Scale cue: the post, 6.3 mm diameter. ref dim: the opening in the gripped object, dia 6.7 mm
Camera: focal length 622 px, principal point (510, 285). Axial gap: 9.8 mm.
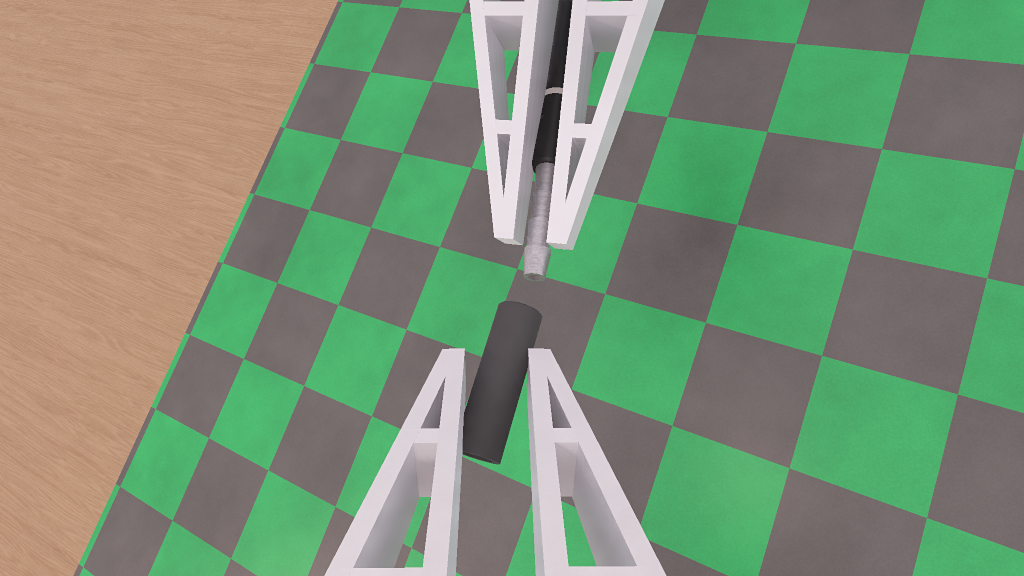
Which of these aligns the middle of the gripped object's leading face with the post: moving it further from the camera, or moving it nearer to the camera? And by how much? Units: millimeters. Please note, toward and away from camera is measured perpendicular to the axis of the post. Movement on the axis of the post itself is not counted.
5.3 mm further

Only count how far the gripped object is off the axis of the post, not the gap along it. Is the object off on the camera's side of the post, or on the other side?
the camera's side

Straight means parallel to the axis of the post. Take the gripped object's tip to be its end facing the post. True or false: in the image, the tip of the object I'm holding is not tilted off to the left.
True

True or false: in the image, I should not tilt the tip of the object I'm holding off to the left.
False

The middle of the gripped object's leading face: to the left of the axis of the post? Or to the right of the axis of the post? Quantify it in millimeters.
2.0 mm left

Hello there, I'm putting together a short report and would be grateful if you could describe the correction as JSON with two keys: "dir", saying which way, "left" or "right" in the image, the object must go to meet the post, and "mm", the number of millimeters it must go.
{"dir": "right", "mm": 2.0}

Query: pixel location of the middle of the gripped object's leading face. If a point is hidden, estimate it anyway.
(520, 310)

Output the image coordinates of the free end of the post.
(534, 277)

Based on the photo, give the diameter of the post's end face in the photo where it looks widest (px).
22

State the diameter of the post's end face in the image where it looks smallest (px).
8

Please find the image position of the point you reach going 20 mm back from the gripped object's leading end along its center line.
(493, 401)

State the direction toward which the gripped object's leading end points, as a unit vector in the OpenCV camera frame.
[0.28, -0.89, 0.35]

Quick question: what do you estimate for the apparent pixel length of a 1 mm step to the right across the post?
4.5

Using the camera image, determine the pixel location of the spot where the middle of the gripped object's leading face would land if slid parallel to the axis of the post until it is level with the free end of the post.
(526, 267)

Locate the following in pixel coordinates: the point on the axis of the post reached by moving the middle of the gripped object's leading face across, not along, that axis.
(528, 319)

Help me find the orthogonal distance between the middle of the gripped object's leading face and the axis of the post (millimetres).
5.6
